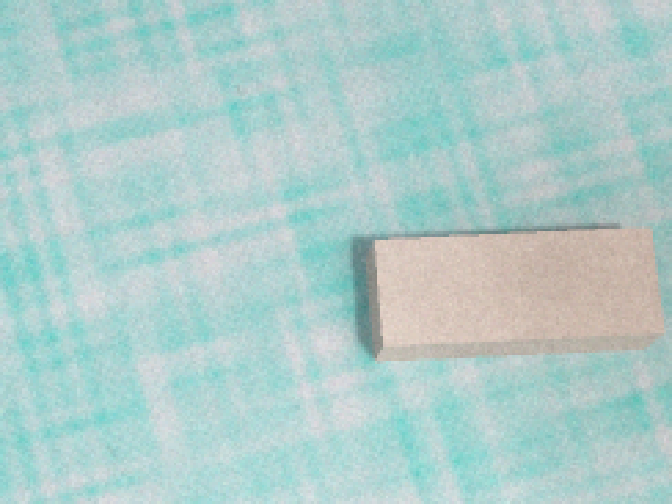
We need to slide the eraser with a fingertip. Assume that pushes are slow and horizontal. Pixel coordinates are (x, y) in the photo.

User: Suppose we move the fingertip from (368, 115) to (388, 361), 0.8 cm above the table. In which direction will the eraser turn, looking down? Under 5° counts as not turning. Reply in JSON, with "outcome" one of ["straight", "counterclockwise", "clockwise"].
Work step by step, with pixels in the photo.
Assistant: In the photo, it goes mostly down.
The center of mass is at (510, 295). Projected to the push's height, it's at (513, 292).
The push's line passes left of the center of mass.
Pushing down, left of the center of mass, turns it counterclockwise.
Answer: {"outcome": "counterclockwise"}
